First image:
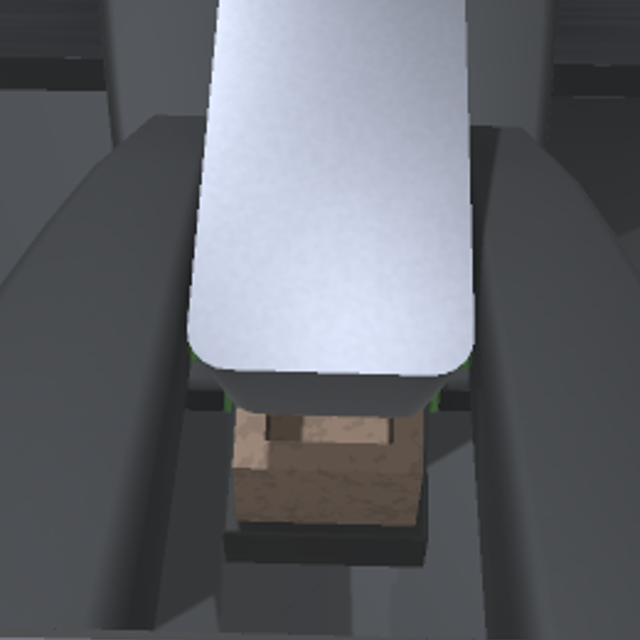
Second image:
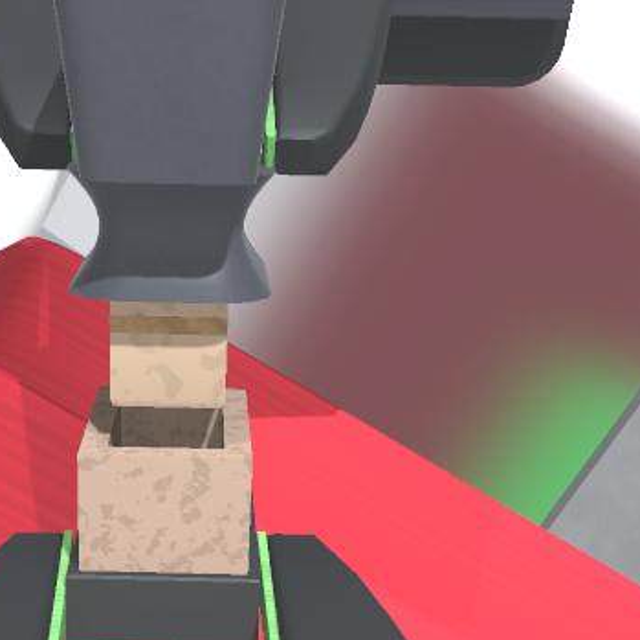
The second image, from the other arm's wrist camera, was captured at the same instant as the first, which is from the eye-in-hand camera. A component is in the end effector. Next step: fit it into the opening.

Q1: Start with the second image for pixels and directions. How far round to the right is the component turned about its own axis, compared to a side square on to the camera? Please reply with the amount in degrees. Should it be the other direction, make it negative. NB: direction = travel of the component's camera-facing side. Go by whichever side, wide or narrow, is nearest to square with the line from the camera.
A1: -2
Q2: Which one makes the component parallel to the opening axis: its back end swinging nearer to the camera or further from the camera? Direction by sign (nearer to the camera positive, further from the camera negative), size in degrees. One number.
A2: 0
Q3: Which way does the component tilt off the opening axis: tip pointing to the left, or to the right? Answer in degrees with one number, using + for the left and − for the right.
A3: 0
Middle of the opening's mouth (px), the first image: [332, 349]
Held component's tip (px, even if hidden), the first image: [331, 329]
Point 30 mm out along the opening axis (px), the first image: [337, 204]
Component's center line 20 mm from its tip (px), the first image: [334, 232]
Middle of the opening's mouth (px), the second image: [169, 419]
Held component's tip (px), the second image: [170, 382]
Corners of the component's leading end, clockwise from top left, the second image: [125, 360], [220, 362], [221, 408], [113, 405]
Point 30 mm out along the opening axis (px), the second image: [172, 177]
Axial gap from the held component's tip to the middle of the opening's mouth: 4.8 mm
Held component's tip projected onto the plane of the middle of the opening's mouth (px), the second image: [169, 419]
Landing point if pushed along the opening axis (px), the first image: [331, 349]
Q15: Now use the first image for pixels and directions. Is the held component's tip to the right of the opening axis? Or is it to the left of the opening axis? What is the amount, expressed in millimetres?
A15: 0.1 mm left
